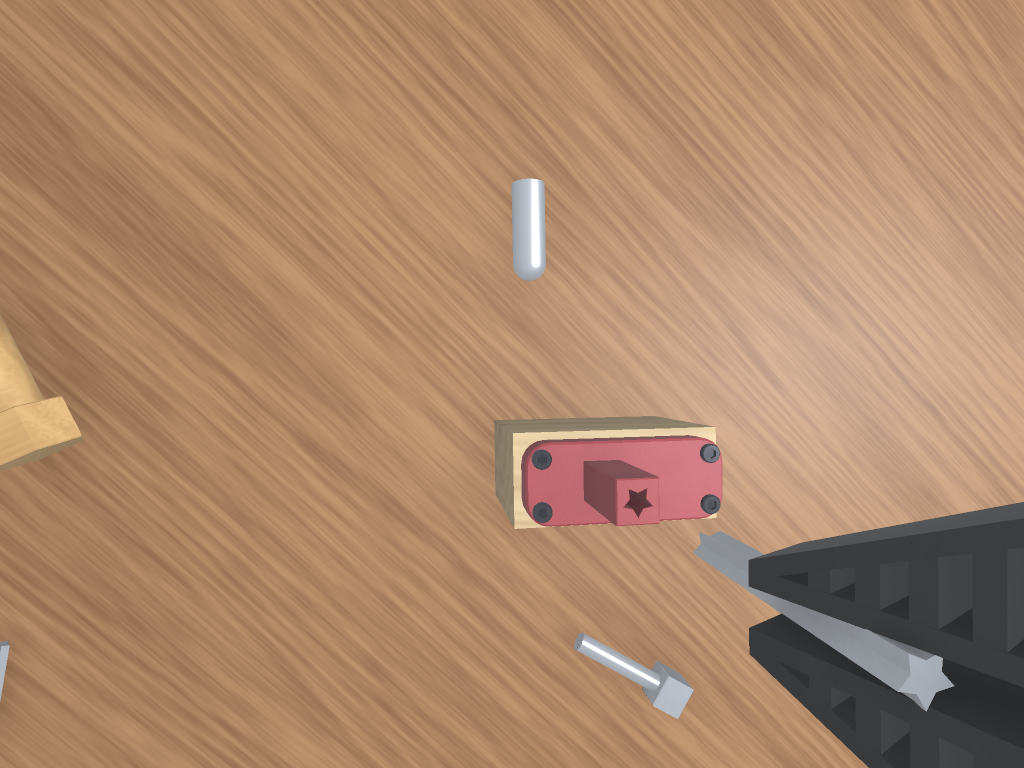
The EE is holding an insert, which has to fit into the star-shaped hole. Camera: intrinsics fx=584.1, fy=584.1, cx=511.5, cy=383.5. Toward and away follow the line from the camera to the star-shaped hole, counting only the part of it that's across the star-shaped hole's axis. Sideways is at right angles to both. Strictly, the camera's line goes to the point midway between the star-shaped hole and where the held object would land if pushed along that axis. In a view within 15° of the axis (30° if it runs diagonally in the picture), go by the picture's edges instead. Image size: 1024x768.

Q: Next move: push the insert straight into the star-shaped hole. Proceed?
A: Yes. It's lined up and straight, so push it straight in.
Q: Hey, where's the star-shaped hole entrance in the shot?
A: (638, 501)
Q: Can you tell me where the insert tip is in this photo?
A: (709, 546)
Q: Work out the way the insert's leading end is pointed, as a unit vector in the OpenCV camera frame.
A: [-0.14, -0.02, 0.99]
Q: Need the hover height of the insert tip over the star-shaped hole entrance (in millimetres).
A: 44 mm
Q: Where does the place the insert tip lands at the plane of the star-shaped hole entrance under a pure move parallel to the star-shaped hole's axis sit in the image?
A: (637, 502)
